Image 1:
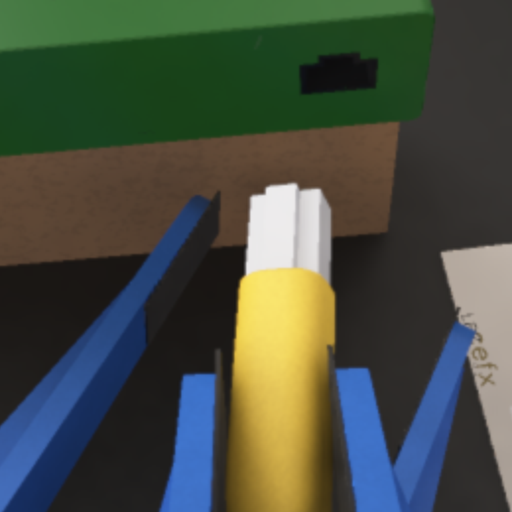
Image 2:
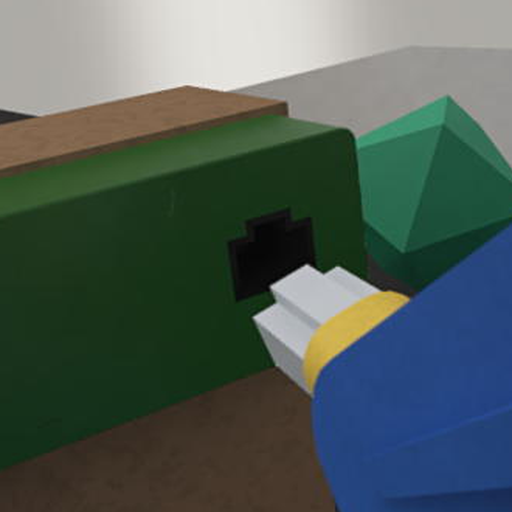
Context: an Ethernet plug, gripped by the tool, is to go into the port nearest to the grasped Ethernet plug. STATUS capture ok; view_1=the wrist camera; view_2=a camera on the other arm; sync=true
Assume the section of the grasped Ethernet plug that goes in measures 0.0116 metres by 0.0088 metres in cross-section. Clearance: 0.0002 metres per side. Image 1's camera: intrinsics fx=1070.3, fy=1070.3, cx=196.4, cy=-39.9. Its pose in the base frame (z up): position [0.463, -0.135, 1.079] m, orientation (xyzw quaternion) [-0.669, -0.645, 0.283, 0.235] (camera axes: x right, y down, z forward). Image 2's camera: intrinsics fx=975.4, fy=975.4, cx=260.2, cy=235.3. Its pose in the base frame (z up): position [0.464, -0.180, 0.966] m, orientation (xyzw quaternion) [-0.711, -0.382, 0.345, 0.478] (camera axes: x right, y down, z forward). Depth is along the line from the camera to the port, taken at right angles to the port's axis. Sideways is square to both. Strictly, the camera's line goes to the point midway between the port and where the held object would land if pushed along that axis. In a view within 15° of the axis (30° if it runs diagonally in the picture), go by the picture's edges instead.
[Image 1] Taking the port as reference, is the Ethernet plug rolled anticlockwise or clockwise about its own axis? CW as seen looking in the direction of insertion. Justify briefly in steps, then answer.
Across its tip, its midline runs from (258, 205) to (325, 198)
Matched to the port, that would run from (256, 200) to (327, 203)
So it's rolled about 17° anticlockwise
Answer: anticlockwise

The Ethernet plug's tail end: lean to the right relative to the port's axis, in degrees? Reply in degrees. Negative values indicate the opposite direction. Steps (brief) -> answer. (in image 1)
Tip at (291, 202)
30 mm back along its center line: (283, 383)
If it were straight, that would be at (315, 384)
The difference has a component of 31.5 px to the left
At about 6.88 px/mm, that's 31.5 / 6.88 = 4.6 mm
Its tail end leans asin(4.6 / 30) = 9° that way, so its tip points to the right
Answer: -9

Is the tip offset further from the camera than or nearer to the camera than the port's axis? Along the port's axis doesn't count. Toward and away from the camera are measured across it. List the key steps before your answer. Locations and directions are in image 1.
Image 1: tip at (291, 202), port at (338, 76)
Image 2: tip at (305, 314), port at (273, 258)
Let g be the gap along the axis, d the offset away from image 1's camera, and s the offset to the right in image 1
s ≈ -11.4 mm
In image 1 it looks 18.9 mm out along the axis: 0.81 g + 0.59 d + 0.02 s = 18.9
In image 2 it looks 4.5 mm across the axis (down is positive): 0.76 d - 0.65 s = 4.5
Solving: g = 26.4 mm, d = -3.8 mm
Answer: nearer
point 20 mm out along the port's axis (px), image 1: (355, 170)
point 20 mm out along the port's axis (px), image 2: (355, 293)
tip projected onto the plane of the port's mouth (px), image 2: (199, 262)
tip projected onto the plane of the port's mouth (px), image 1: (274, 73)

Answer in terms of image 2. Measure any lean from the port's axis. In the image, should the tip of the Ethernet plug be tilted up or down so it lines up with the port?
down
